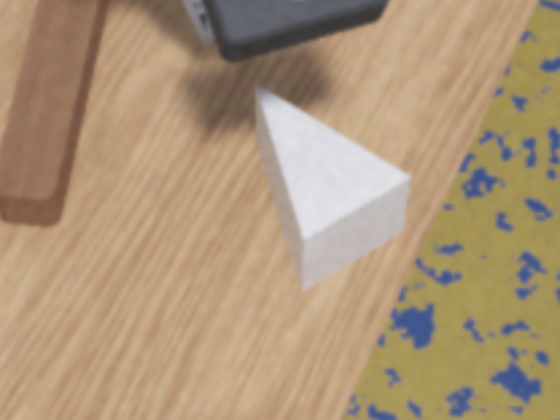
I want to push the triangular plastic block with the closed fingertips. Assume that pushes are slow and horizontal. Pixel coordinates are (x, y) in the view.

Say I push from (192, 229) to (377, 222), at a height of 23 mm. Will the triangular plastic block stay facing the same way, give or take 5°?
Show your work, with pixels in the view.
In the view, it goes mostly right.
The center of mass is at (321, 193).
The push's line passes below the center of mass.
Pushing right, below the center of mass, turns it counterclockwise.
Answer: No.
